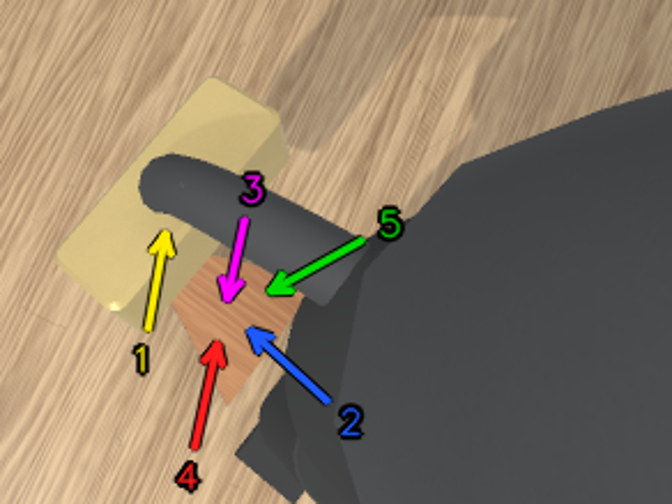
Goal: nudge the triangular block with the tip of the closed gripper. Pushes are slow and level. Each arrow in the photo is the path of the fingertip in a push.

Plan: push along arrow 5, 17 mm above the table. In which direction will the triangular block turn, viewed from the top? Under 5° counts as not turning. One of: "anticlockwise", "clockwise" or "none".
clockwise
